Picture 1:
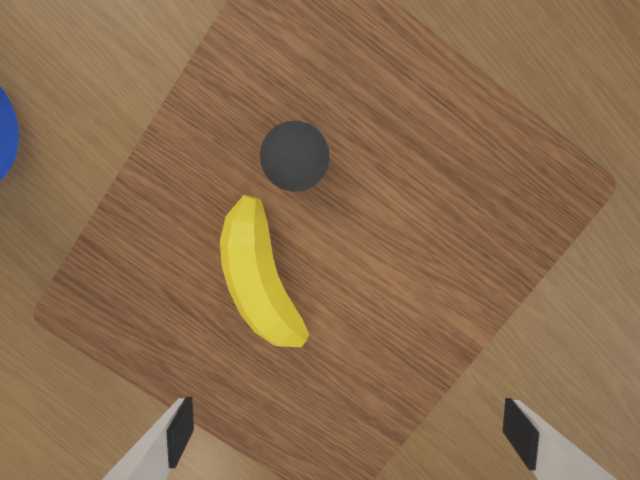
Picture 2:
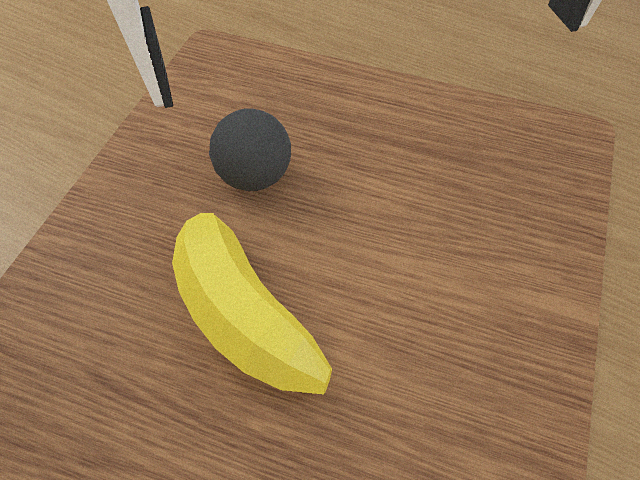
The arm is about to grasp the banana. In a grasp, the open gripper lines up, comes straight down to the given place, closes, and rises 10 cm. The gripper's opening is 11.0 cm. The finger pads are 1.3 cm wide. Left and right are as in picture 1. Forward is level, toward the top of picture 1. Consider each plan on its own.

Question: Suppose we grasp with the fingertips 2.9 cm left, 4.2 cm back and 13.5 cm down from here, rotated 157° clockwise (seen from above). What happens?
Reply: A finger catches its edge, and pushes it aside.

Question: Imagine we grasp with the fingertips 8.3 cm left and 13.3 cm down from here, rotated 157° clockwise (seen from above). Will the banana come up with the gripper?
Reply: Yes.

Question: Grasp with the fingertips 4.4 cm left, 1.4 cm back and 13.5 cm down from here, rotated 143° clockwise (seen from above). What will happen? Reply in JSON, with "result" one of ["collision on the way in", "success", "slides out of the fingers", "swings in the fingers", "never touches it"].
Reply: {"result": "success"}

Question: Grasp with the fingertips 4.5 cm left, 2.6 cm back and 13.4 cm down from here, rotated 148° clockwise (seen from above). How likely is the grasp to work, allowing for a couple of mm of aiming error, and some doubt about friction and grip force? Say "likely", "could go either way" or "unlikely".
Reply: likely

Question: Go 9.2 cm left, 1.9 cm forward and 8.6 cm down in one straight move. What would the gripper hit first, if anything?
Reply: Nothing

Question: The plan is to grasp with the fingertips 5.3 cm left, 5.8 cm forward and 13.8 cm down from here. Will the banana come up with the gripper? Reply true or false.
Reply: true
